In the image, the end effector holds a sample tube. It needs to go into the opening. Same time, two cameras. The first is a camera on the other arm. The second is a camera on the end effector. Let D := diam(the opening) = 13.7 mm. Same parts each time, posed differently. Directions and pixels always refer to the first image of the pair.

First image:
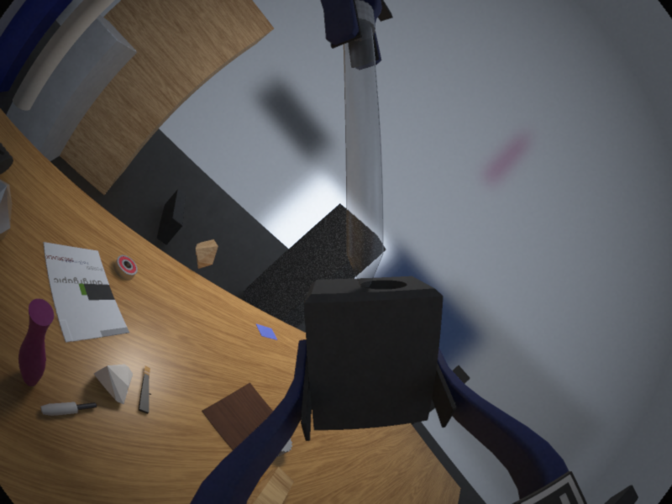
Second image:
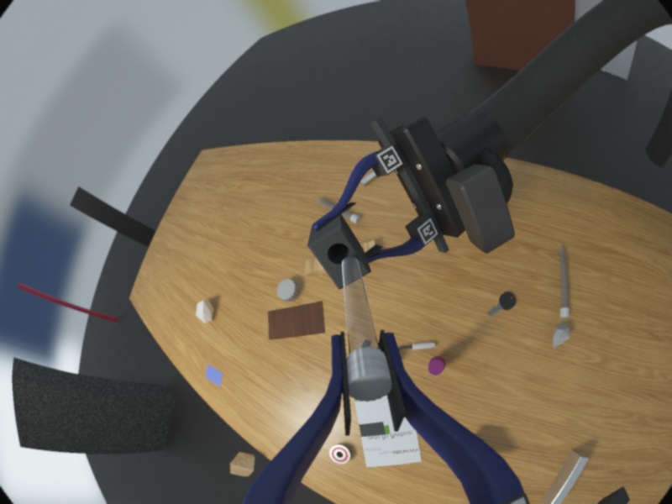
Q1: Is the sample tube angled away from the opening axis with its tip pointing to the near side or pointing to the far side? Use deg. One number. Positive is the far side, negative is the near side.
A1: 0

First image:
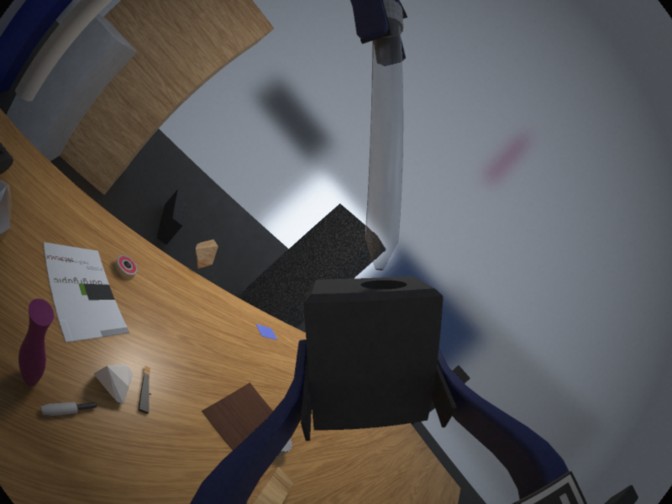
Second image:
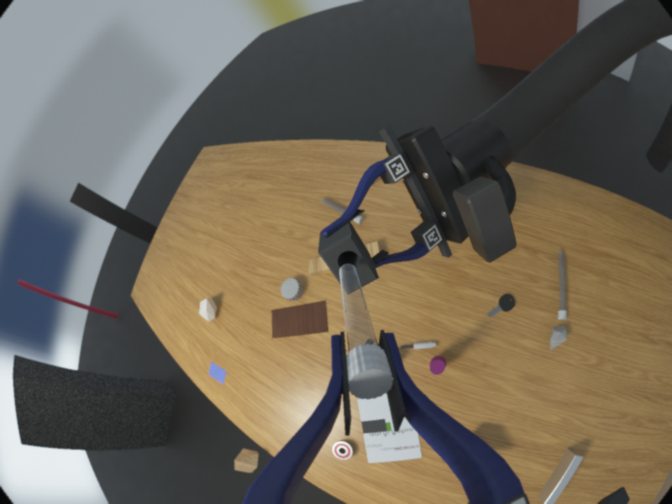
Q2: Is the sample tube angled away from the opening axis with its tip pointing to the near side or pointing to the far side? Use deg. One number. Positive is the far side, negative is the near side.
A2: 2
